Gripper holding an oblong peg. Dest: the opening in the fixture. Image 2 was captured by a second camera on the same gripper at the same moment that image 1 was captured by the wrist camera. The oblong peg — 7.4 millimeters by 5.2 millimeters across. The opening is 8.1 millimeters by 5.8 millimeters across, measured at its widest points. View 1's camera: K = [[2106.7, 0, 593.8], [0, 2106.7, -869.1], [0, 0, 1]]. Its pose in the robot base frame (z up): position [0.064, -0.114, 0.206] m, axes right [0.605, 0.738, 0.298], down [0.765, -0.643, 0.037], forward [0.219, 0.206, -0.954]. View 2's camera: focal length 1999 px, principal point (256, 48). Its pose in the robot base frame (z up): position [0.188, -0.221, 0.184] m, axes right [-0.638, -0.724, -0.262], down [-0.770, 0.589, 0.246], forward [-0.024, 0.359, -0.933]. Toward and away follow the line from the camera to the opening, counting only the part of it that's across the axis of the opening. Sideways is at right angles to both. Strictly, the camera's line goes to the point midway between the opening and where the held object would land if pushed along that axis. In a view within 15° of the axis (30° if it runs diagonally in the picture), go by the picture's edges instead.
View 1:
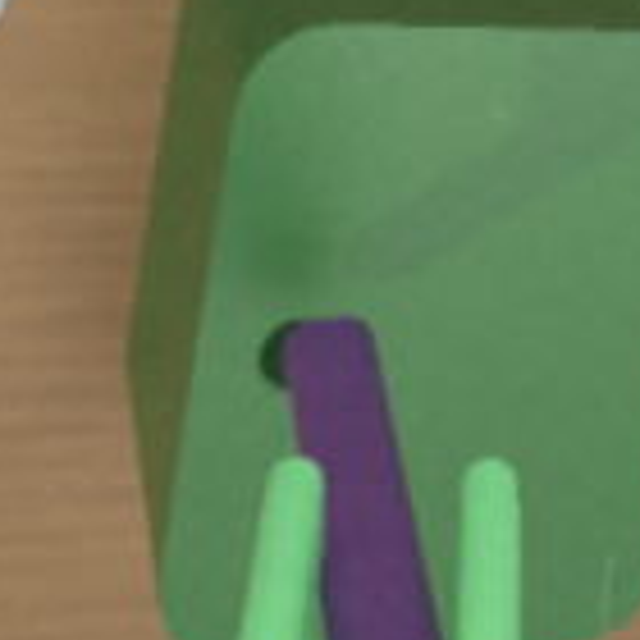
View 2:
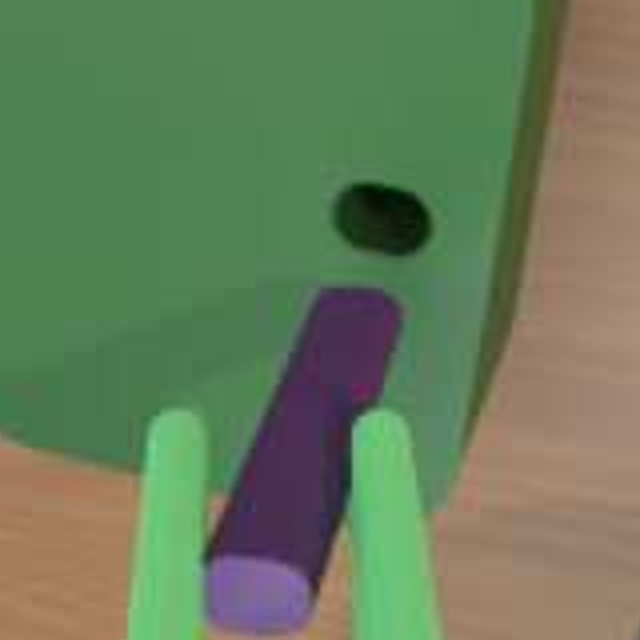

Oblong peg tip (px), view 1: (329, 347)
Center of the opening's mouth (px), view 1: (308, 355)
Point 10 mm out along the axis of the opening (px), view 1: (329, 429)
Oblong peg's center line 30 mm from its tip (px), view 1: (377, 608)
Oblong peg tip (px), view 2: (356, 316)
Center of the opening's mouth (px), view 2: (380, 221)
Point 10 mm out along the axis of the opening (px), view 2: (354, 263)
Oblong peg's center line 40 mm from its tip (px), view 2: (259, 577)
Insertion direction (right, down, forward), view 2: [0.26, -0.25, 0.93]
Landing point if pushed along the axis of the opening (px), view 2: (377, 281)
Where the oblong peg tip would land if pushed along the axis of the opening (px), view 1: (313, 294)

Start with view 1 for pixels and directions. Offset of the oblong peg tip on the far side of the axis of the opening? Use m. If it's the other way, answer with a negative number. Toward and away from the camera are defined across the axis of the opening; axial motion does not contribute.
-0.0050

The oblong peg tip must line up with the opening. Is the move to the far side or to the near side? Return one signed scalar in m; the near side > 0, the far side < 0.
-0.0050

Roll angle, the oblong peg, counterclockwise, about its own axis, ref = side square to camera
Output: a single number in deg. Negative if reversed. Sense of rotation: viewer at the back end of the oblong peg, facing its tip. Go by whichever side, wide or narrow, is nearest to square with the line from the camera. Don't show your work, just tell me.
-12

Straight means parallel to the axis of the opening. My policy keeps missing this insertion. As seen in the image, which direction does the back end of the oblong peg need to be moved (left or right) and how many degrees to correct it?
Right, 4 degrees

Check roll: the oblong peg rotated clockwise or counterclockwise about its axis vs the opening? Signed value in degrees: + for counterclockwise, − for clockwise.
+7

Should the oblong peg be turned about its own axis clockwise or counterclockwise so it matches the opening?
Clockwise

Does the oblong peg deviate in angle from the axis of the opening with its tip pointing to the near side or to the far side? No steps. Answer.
Far side
